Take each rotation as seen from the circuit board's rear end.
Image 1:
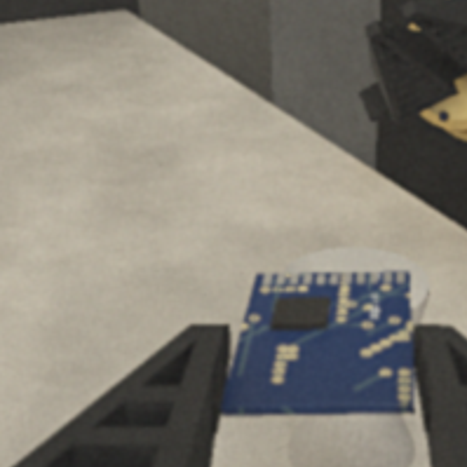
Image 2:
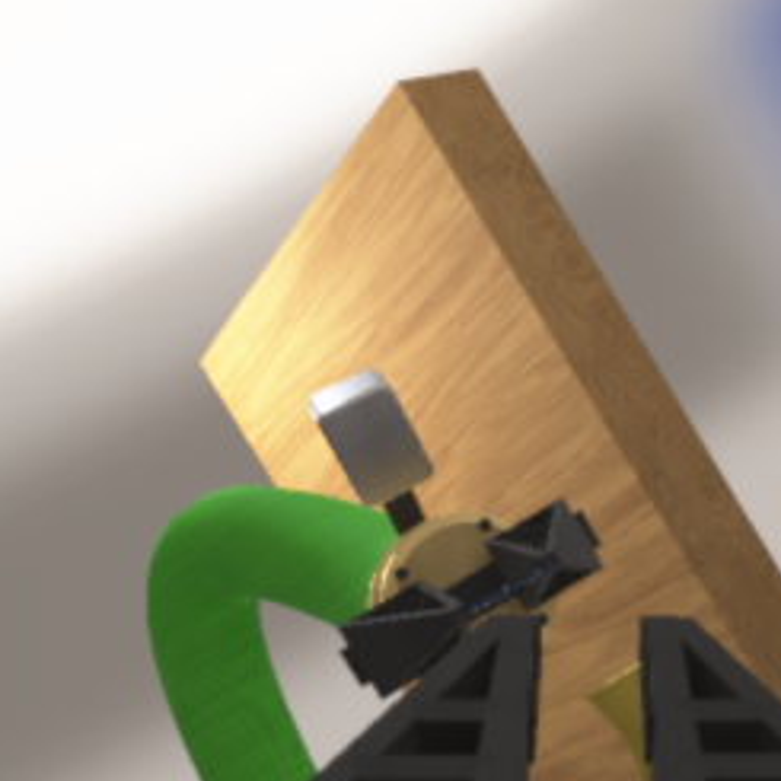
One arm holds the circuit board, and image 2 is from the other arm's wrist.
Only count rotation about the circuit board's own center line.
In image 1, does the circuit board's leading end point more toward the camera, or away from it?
Away
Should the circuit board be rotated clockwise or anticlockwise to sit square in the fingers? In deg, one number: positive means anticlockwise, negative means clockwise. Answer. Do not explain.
-3
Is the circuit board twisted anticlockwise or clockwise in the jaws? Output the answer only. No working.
Anticlockwise
